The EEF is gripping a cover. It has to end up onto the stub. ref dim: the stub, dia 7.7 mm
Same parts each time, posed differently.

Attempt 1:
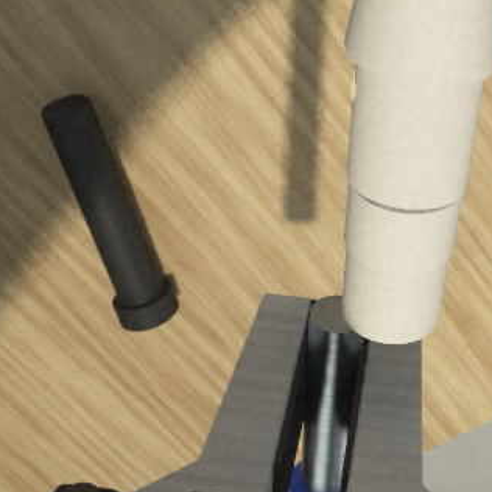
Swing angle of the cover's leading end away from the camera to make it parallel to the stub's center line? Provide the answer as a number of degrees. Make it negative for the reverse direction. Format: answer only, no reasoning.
0
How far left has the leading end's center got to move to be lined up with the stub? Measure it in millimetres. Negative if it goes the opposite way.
7.3
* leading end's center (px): (390, 310)
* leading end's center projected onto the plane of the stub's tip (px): (388, 332)
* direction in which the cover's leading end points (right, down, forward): [-0.12, 0.79, 0.60]
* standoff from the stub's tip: 4.2 mm

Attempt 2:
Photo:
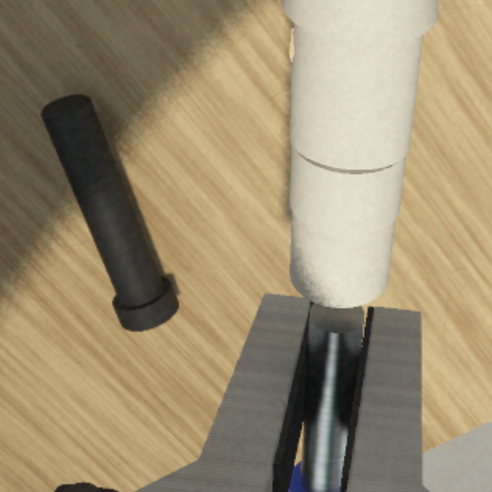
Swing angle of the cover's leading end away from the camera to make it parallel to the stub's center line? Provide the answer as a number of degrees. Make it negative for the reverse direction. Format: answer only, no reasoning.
0
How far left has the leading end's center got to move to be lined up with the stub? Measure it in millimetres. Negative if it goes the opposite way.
-0.1
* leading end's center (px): (339, 275)
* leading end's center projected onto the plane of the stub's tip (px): (336, 313)
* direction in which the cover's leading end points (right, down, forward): [-0.12, 0.79, 0.60]
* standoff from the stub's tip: 7.0 mm

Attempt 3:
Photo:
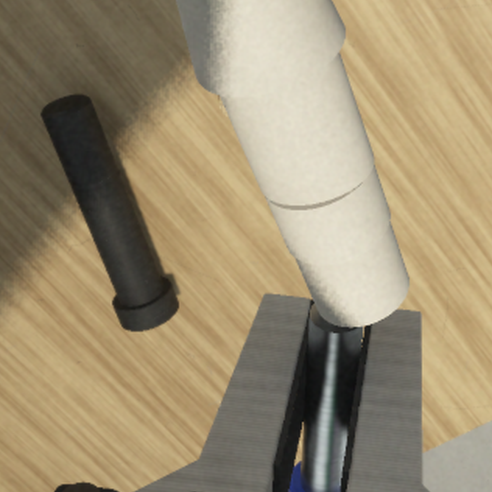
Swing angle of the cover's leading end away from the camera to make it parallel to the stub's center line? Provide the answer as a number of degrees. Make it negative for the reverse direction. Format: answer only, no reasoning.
-5
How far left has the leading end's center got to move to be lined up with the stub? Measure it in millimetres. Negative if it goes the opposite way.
3.3
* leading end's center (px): (362, 291)
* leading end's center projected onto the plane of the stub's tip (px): (360, 312)
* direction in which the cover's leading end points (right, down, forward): [0.21, 0.73, 0.65]
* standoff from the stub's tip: 4.0 mm

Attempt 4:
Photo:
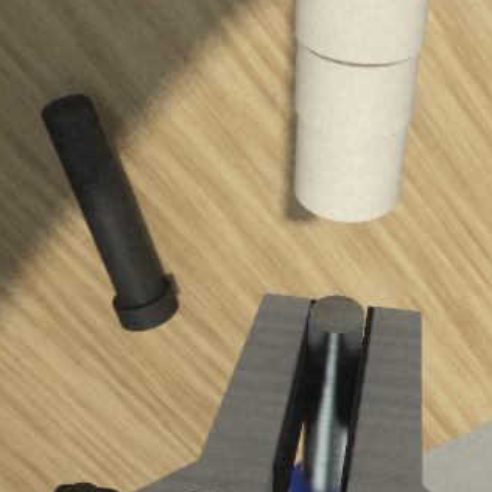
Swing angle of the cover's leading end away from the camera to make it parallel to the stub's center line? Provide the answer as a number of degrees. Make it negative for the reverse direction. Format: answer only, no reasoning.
0
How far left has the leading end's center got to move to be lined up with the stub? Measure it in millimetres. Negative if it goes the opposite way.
0.0
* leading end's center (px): (347, 191)
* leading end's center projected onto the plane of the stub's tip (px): (337, 313)
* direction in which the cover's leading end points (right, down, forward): [-0.12, 0.79, 0.60]
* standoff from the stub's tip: 21.4 mm

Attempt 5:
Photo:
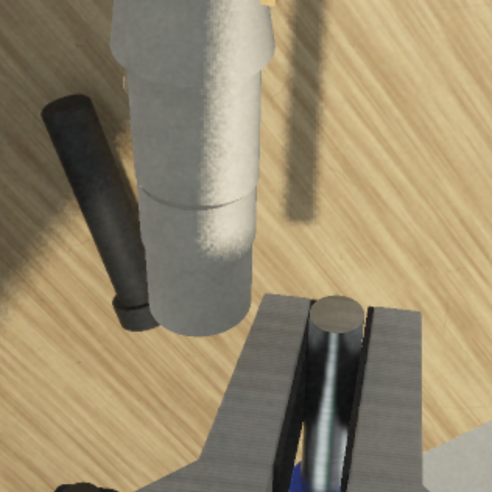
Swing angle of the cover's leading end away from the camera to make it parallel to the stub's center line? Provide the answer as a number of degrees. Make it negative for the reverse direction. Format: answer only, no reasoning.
-3
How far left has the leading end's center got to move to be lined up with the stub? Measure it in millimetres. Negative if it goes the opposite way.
-18.5
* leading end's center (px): (200, 301)
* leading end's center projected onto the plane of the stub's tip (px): (201, 316)
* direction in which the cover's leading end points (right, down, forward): [-0.13, 0.76, 0.63]
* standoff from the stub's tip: 2.7 mm

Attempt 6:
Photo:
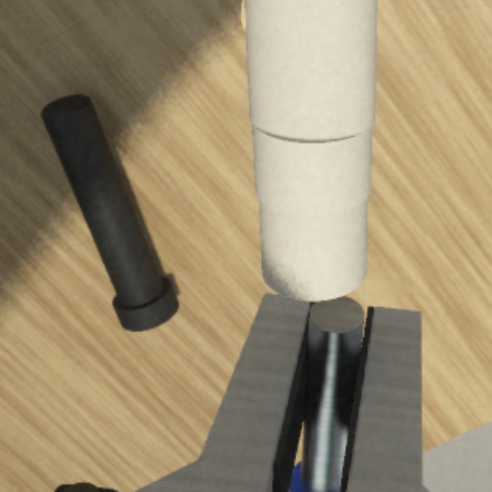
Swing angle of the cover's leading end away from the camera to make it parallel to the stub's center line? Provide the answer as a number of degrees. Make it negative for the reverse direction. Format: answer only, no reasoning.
7
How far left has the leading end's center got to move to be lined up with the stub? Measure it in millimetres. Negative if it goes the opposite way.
-3.4
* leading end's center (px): (314, 272)
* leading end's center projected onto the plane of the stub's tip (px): (311, 336)
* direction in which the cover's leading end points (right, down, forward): [-0.05, 0.87, 0.50]
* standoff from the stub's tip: 11.5 mm

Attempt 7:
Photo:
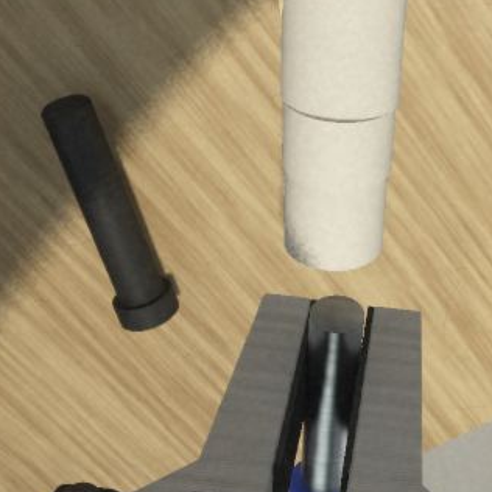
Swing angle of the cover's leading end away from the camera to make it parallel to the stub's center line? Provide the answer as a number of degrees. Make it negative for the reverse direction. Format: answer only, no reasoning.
6
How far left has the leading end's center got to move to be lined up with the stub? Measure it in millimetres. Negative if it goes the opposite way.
-1.3
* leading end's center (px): (333, 244)
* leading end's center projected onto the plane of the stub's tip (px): (329, 296)
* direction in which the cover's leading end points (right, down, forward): [-0.09, 0.85, 0.51]
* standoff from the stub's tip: 9.7 mm

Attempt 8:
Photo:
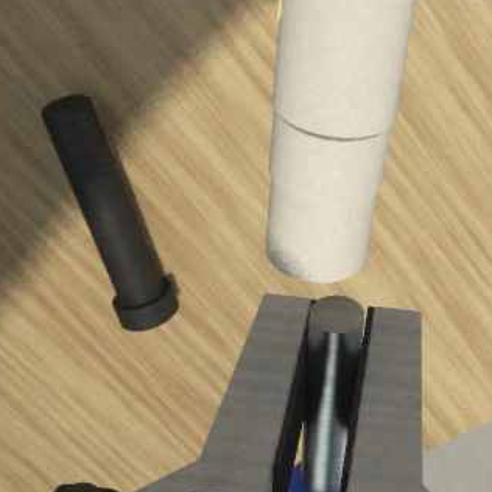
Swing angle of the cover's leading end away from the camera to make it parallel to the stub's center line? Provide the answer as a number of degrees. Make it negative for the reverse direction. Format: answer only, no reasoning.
1
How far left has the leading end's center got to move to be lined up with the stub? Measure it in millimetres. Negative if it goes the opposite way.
-3.4
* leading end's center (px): (316, 250)
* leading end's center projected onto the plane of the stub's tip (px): (312, 316)
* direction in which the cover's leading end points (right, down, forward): [-0.17, 0.79, 0.58]
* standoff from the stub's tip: 11.9 mm
